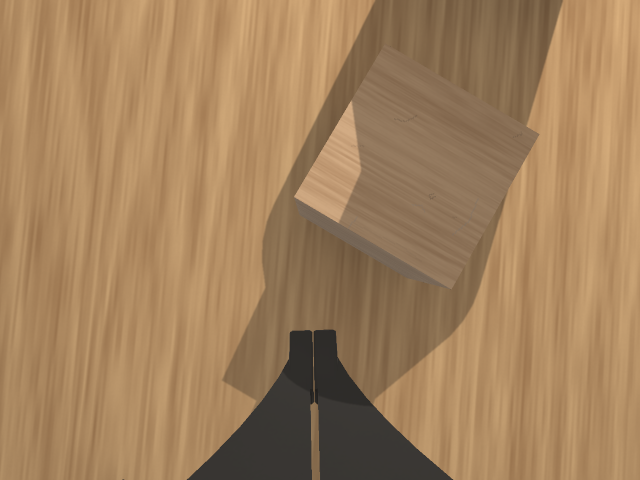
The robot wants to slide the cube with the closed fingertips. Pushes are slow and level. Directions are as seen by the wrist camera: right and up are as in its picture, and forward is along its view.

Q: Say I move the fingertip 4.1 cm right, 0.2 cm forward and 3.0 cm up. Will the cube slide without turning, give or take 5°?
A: No.

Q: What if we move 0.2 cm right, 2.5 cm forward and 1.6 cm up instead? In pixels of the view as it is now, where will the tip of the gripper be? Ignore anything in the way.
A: (319, 274)

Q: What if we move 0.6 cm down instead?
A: (313, 357)

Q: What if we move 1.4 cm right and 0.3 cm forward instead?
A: (361, 335)

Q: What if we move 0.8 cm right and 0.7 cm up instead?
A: (342, 312)

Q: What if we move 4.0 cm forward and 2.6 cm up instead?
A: (314, 245)

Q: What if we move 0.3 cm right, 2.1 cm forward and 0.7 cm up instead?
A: (321, 301)

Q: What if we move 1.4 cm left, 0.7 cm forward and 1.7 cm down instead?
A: (268, 388)
